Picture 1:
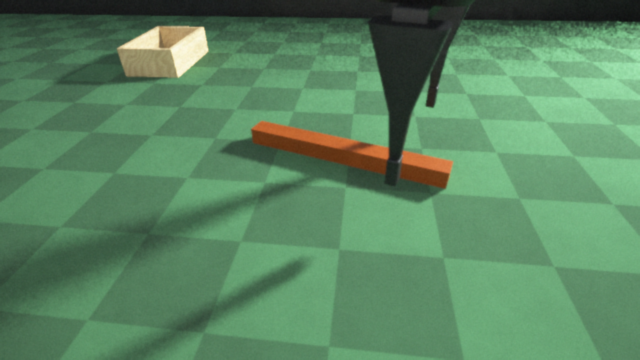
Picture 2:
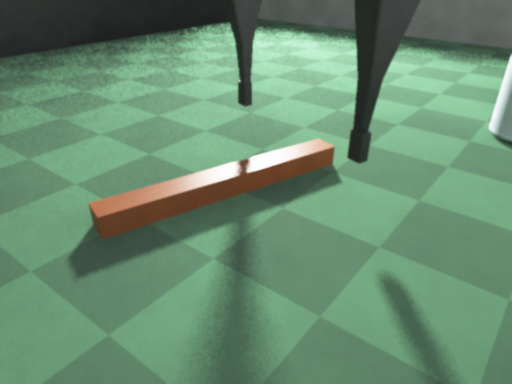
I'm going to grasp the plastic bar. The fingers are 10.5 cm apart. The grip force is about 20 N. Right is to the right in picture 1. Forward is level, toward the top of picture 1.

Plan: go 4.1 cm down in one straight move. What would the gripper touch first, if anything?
The table
